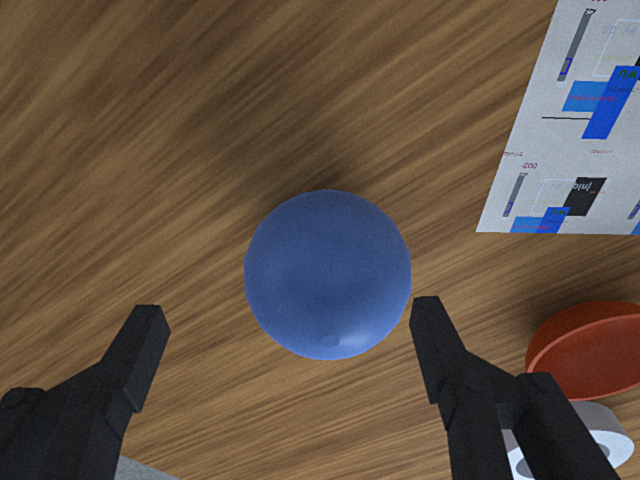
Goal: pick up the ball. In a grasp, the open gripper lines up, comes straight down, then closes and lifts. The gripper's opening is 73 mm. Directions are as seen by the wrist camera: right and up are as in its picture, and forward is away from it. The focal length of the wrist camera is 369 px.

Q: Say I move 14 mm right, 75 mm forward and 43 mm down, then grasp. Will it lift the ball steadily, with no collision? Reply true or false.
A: false

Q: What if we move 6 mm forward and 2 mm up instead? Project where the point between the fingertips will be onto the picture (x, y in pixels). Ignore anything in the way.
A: [290, 303]

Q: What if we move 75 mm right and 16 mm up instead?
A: [539, 262]

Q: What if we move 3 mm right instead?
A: [299, 314]
